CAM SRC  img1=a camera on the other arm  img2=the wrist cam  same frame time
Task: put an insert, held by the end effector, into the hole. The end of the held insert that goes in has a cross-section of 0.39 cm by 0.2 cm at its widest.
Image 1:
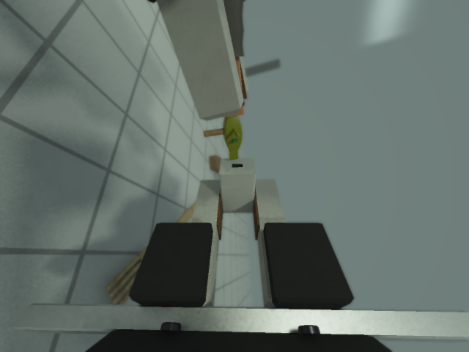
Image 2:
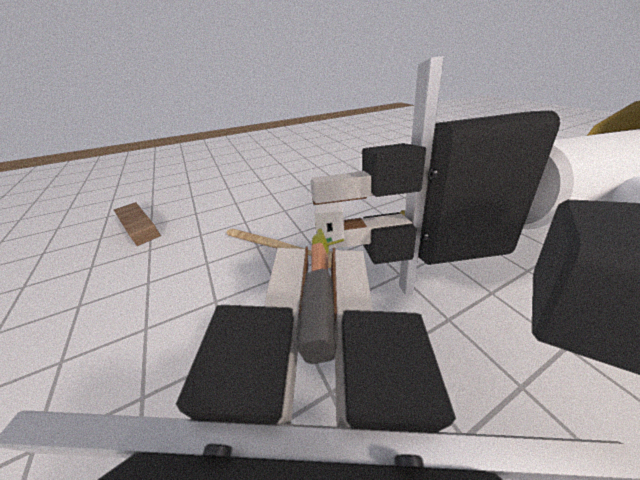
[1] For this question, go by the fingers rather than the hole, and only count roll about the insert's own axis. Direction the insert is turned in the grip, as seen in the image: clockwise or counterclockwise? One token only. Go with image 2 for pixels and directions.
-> counterclockwise

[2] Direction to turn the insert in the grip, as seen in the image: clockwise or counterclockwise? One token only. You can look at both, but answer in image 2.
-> clockwise

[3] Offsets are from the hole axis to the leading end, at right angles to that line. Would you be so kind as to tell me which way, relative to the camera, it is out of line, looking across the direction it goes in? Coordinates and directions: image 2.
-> Away from the camera

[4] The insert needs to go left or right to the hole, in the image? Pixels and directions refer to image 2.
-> Right
